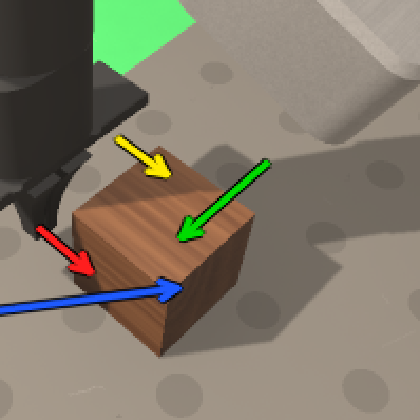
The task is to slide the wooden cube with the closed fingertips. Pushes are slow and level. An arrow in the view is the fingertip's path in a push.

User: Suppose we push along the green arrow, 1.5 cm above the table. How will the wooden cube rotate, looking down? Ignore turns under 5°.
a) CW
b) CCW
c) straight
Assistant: c
